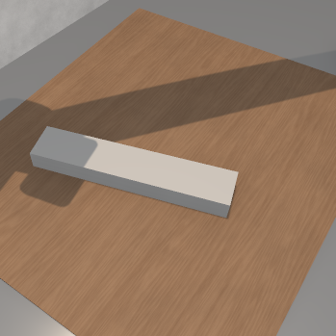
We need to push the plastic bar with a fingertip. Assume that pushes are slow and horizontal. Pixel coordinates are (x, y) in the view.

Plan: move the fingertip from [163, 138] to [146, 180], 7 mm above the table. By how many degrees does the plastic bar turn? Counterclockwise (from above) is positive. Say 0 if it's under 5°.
-18
